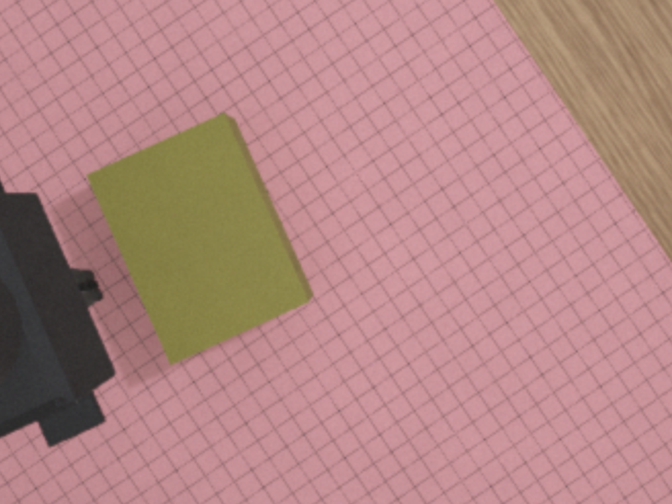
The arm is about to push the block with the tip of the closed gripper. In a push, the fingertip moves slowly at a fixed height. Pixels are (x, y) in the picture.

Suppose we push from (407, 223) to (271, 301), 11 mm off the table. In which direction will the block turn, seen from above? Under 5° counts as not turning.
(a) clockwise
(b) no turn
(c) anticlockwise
a
